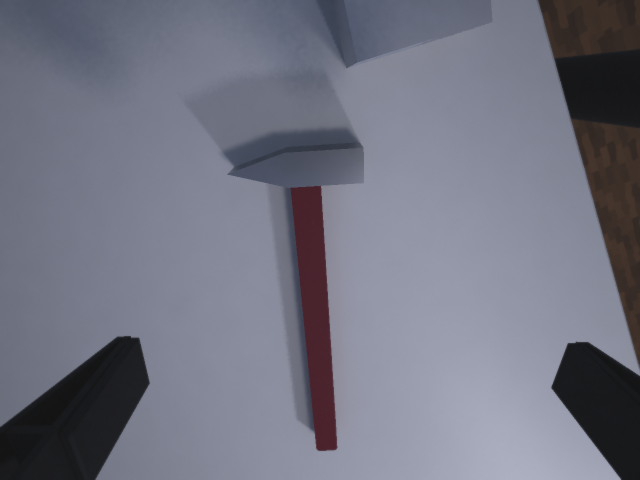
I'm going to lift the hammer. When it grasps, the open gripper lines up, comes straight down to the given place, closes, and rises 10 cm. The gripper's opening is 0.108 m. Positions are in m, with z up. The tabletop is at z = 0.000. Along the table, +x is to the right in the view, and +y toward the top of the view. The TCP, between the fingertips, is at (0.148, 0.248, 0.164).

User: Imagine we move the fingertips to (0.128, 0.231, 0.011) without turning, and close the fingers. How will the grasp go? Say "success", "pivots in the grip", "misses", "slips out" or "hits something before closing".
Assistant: success

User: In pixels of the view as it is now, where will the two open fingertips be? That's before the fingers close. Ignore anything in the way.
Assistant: (222, 217) and (381, 220)

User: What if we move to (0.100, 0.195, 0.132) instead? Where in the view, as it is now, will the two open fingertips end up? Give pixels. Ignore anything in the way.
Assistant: (87, 404) and (354, 407)

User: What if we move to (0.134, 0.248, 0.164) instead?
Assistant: (90, 360) and (503, 365)
